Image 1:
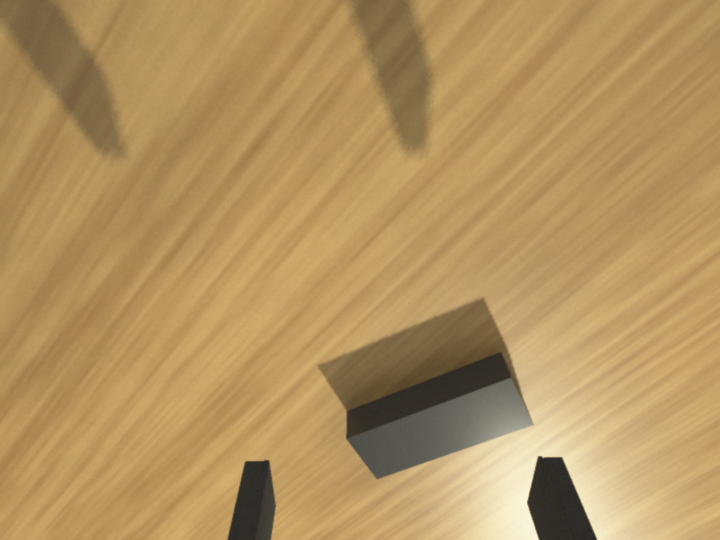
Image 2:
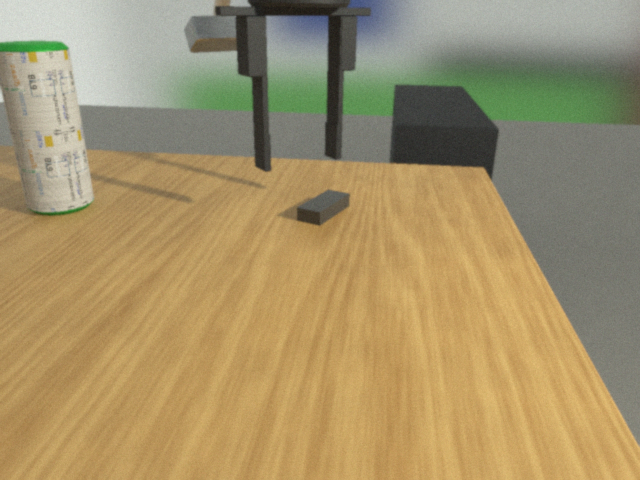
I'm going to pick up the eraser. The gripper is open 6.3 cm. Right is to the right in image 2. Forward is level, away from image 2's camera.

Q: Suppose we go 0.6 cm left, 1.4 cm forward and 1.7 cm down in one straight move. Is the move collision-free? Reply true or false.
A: true
